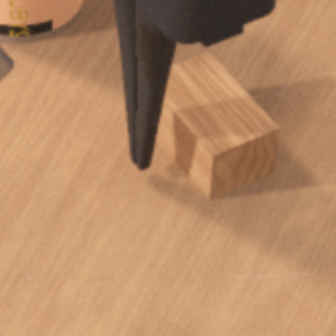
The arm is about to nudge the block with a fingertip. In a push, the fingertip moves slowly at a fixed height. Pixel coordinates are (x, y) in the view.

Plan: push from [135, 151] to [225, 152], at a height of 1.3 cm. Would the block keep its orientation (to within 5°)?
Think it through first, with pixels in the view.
In the view, it goes mostly right.
The center of mass is at [208, 125].
The push's line passes below the center of mass.
Pushing right, below the center of mass, turns it counterclockwise.
Answer: No.
